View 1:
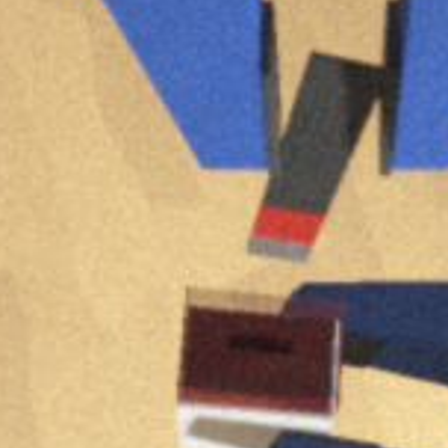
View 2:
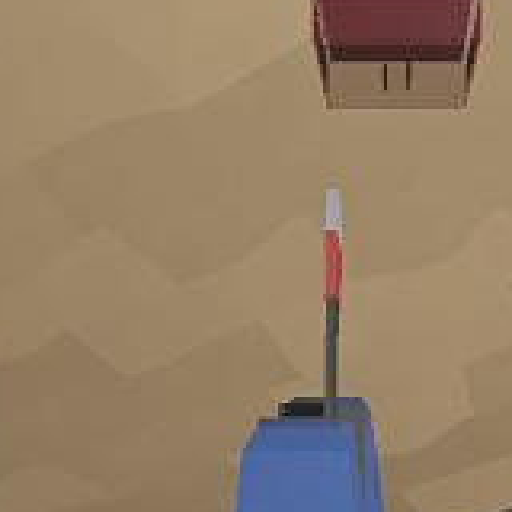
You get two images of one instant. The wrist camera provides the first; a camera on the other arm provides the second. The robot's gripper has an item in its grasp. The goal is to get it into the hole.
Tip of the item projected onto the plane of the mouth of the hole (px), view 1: (269, 303)
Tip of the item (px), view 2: (334, 200)
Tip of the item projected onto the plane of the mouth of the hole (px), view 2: (335, 78)
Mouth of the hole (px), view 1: (262, 343)
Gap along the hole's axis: 11.7 mm
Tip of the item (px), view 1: (276, 254)
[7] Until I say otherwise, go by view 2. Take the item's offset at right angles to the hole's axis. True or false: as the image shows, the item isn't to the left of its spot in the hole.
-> False
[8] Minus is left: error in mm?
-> -5.8 mm
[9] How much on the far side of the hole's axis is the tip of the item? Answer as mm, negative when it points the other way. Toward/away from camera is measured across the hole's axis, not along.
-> -0.4
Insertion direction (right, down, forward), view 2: [0.00, -1.00, 0.09]
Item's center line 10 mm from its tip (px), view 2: (332, 305)
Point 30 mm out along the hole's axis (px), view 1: (280, 207)
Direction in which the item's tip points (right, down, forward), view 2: [0.01, -0.98, 0.21]
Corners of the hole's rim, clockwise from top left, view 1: (231, 333), (294, 339), (293, 353), (230, 347)
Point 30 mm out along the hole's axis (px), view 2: (396, 397)
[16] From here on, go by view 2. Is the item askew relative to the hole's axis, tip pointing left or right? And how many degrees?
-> 1 degree right
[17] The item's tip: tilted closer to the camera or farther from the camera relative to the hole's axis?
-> Farther
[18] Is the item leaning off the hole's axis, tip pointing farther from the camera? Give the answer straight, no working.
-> Yes
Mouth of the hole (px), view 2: (396, 80)
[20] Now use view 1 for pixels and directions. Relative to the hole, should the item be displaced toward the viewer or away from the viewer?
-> Toward the viewer
